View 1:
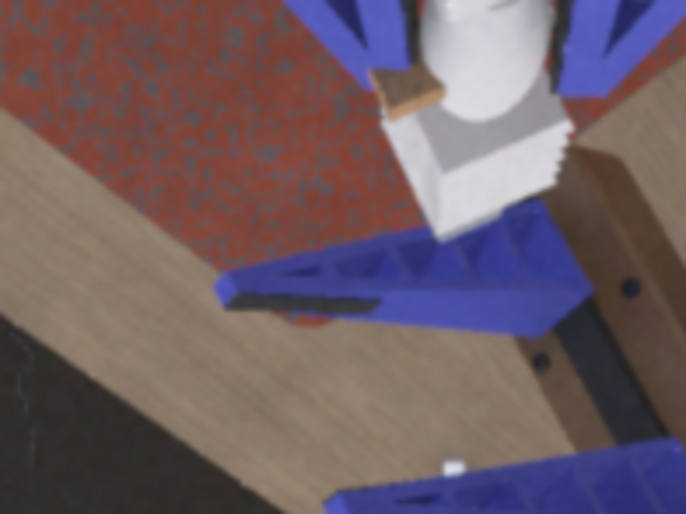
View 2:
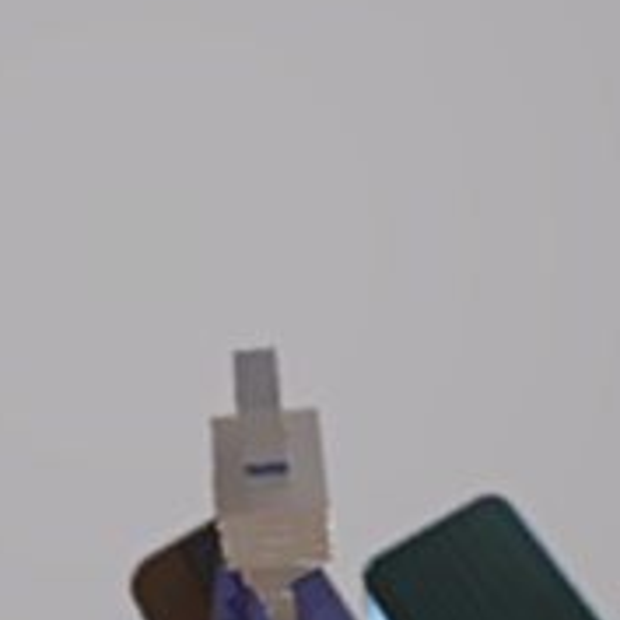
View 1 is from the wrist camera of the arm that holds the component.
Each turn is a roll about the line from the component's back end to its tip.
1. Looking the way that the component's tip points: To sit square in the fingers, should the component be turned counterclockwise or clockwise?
clockwise

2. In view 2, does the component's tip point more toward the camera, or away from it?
toward

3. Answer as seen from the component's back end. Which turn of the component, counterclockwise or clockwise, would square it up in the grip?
clockwise

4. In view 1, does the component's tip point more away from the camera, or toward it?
away

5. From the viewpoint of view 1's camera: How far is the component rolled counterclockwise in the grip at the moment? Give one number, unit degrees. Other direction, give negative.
+27
